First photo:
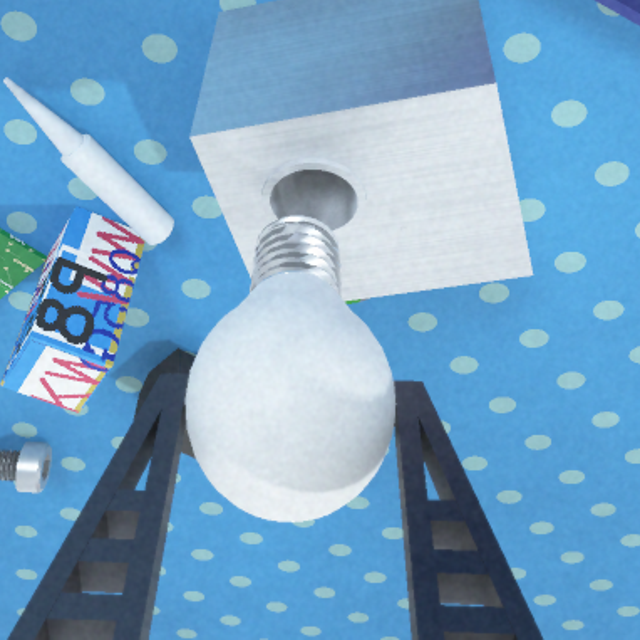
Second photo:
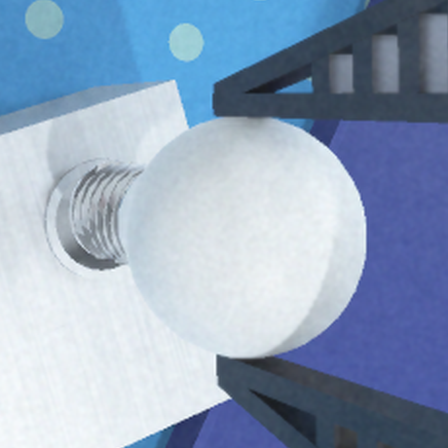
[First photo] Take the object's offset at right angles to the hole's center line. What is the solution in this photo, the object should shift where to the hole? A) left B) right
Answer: B

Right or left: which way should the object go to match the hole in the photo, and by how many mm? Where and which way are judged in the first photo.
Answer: Right, 2.6 mm

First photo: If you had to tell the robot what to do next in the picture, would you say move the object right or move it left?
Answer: I'd say move it right.

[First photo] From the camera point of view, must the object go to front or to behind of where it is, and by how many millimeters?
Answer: To front, 2.5 mm

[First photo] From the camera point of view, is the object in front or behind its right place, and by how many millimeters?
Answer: Behind, 2.5 mm

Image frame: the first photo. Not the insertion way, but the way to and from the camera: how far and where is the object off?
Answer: 2.5 mm too far from the camera

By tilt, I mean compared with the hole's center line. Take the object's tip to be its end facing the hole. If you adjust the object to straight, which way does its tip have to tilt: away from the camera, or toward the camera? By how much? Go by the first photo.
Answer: Toward the camera, 10 degrees

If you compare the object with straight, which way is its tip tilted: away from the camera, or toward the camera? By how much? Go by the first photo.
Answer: Away from the camera, 10 degrees

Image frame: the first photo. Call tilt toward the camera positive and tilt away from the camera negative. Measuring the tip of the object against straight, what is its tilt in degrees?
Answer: -10°
